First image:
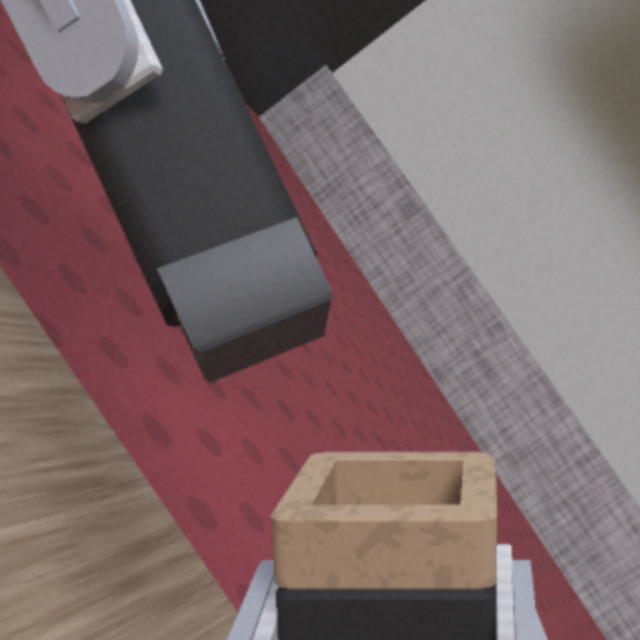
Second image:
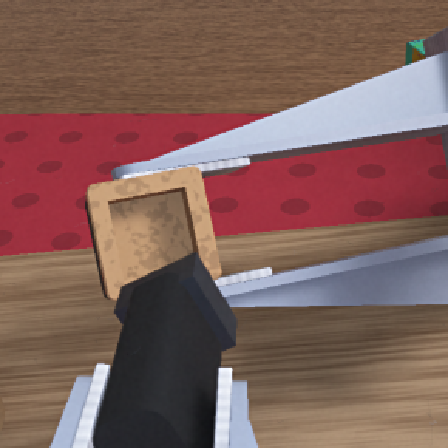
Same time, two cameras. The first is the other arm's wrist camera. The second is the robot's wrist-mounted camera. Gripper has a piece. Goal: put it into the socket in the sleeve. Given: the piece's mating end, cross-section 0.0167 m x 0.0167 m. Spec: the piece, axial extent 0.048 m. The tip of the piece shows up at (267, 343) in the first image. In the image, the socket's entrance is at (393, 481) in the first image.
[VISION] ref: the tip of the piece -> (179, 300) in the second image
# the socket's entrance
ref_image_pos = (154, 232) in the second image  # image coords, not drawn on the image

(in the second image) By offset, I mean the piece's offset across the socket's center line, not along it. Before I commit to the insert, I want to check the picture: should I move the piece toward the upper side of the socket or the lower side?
Move it toward the upper side in the picture.
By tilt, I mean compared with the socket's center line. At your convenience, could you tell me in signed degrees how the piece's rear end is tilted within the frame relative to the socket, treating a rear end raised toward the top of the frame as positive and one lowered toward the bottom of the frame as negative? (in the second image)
-29°
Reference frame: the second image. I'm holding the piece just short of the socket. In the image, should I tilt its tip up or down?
Down
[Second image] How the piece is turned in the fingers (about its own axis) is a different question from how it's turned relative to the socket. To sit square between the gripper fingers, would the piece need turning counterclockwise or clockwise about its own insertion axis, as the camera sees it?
Clockwise
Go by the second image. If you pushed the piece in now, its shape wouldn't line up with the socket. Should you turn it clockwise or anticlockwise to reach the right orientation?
Turn it clockwise.
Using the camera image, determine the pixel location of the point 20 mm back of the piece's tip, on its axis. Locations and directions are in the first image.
(200, 200)
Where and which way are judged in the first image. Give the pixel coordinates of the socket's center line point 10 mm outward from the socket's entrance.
(391, 404)
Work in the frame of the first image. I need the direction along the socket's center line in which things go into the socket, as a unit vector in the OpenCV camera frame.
[0.00, 0.97, 0.23]
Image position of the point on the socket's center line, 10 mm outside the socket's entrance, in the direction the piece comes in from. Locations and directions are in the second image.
(159, 229)
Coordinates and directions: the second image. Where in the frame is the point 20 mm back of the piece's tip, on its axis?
(171, 357)
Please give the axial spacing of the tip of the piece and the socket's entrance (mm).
17.7
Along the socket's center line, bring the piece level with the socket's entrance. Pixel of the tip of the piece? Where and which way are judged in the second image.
(169, 299)
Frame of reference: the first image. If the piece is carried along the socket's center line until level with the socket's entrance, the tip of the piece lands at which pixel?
(275, 481)
